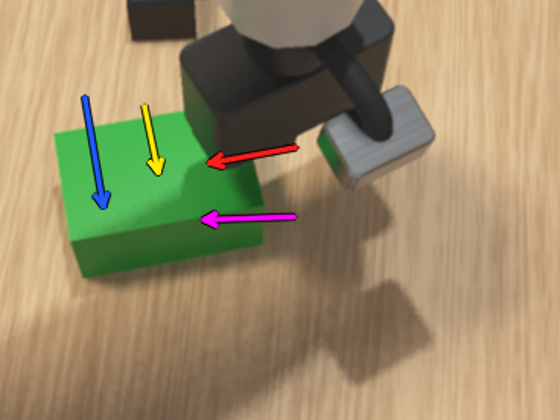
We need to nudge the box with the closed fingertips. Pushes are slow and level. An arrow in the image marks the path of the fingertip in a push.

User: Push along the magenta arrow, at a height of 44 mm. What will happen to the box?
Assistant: It slides, and turns clockwise by about 10° (seen from above).

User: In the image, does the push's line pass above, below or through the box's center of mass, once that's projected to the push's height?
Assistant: Below it

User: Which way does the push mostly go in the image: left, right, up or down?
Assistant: left

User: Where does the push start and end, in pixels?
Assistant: From [293, 216] to [203, 219]
